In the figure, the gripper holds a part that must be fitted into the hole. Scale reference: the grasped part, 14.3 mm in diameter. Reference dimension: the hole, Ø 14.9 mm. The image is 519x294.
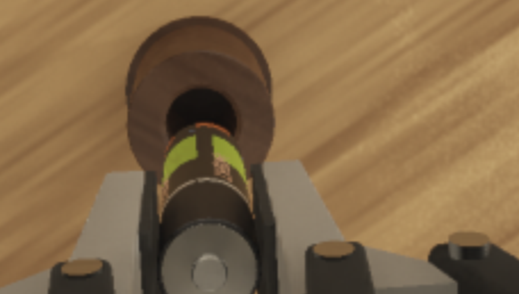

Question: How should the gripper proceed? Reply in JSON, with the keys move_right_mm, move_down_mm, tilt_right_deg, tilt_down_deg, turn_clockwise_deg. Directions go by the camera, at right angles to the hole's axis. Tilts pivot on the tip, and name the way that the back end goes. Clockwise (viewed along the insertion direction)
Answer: {"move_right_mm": 0.1, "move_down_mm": -0.1, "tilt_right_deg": 0, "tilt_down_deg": 0, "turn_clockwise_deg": 0}
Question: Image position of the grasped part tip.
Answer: [202, 161]
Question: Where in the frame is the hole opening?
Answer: [201, 124]
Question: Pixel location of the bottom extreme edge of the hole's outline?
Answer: [201, 159]
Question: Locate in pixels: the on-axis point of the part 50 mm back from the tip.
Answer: [209, 270]
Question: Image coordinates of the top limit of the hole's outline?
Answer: [201, 88]
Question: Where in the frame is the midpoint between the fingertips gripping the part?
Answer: [207, 237]
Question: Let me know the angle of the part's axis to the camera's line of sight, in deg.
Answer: 17°
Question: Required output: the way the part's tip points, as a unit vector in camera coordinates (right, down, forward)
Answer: [-0.04, -0.05, 1.00]
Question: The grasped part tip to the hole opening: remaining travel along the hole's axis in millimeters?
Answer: Hard to tell from nearly end-on: roughly 13 to 36 mm. A side view would settle it.
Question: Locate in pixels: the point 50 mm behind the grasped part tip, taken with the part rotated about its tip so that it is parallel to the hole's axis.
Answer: [209, 270]
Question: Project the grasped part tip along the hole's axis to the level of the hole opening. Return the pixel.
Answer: [200, 124]
